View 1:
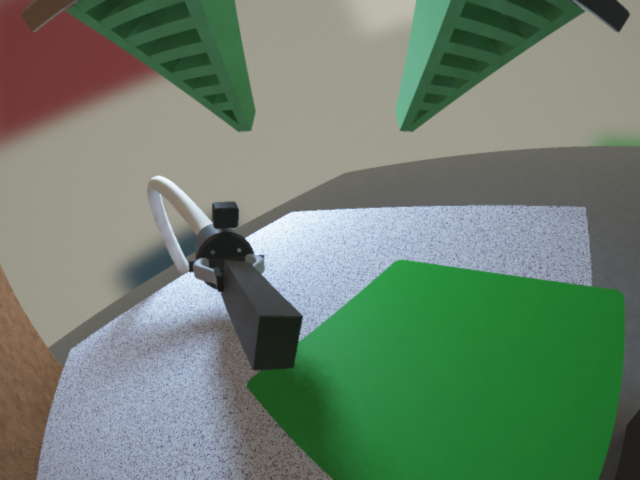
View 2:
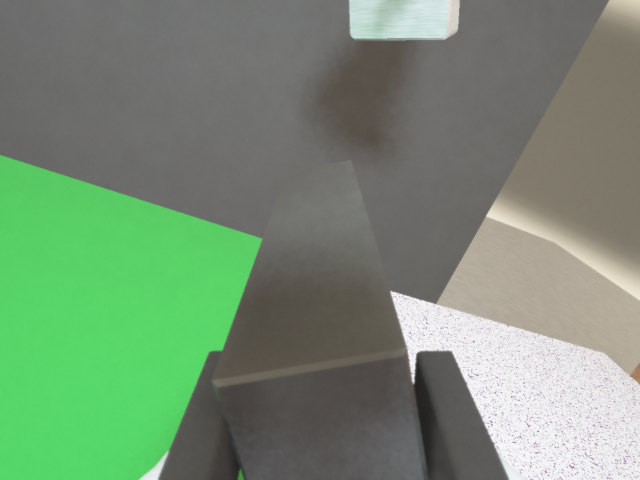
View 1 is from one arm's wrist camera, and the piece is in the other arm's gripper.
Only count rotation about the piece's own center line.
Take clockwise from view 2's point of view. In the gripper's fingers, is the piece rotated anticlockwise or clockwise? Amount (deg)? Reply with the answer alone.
11° anticlockwise
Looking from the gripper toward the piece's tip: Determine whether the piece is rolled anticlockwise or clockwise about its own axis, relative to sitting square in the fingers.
Anticlockwise
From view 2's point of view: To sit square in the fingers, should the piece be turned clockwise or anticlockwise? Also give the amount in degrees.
11° clockwise
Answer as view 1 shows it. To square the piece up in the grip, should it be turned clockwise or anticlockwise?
Anticlockwise
